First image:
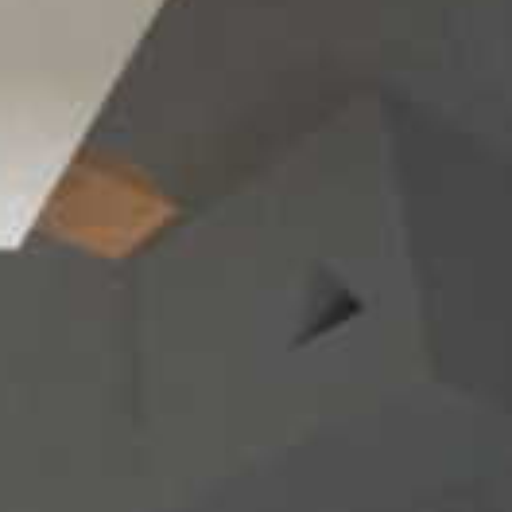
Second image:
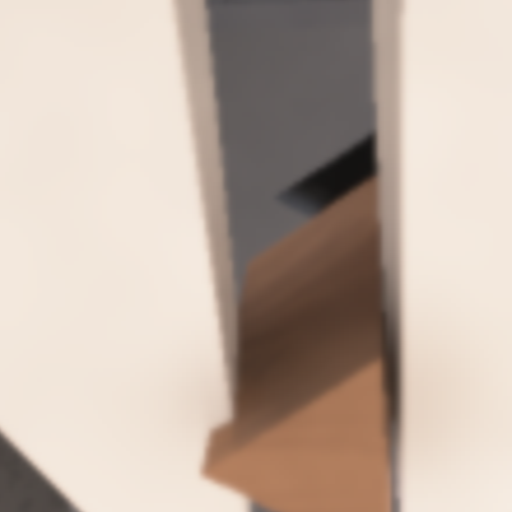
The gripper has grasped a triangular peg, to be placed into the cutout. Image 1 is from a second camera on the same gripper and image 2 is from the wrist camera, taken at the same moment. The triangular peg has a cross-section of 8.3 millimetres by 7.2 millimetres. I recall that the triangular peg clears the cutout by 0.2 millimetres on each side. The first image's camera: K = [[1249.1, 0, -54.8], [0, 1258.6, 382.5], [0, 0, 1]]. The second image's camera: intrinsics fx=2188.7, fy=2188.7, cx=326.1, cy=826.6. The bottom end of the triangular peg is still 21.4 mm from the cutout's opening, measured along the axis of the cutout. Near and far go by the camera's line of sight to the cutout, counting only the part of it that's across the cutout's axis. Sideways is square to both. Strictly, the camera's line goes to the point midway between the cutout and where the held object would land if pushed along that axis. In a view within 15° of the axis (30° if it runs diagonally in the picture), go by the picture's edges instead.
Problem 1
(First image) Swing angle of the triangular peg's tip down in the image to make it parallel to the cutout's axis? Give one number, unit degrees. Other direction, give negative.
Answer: +1
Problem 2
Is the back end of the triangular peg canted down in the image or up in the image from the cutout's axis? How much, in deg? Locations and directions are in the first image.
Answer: down, 1 deg
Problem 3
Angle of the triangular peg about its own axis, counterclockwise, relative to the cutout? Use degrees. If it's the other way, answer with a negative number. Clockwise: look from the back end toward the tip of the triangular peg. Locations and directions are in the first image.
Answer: +1
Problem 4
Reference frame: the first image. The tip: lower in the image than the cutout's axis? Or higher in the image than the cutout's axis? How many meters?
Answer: higher, 0.0009 m
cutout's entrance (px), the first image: (323, 306)
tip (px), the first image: (144, 212)
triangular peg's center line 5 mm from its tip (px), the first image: (96, 192)
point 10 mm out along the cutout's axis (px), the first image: (242, 269)
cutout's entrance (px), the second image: (358, 194)
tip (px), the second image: (339, 256)
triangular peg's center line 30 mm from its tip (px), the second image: (327, 429)
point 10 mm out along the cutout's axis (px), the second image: (357, 223)
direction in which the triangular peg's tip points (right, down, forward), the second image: [0.02, -0.46, 0.89]
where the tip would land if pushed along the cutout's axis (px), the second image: (344, 188)
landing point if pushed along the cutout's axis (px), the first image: (325, 296)
